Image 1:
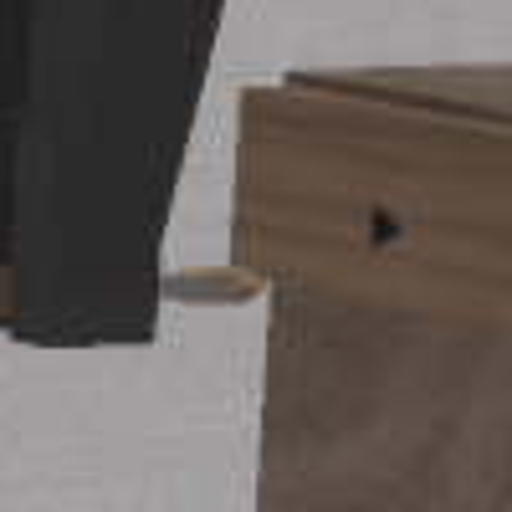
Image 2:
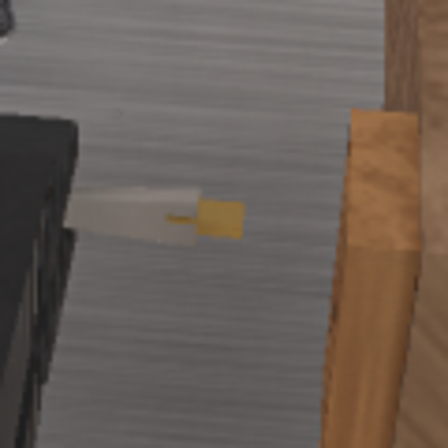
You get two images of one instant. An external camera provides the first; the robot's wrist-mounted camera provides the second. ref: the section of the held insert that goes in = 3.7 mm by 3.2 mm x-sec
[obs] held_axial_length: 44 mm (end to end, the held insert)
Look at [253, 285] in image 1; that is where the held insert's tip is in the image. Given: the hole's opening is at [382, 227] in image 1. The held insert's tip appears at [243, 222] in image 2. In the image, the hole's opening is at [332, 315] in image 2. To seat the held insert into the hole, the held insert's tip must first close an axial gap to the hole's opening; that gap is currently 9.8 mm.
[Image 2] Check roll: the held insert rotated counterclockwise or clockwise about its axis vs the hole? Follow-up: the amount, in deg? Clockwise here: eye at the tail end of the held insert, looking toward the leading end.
Can't tell exactly from this view: somewhere between 1° clockwise and 33° counterclockwise. A closer look or another angle would help.
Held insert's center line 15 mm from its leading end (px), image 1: [125, 288]
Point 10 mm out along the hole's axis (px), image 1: [299, 231]
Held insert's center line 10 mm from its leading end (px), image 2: [145, 213]
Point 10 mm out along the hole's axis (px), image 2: [234, 307]
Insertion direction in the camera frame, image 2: [1.00, 0.08, -0.03]
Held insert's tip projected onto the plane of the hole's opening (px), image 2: [339, 230]
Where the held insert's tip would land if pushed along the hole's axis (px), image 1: [334, 280]
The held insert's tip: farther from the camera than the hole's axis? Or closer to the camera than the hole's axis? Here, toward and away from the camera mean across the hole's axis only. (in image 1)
Farther
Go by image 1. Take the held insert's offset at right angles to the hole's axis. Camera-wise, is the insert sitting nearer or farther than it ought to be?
farther
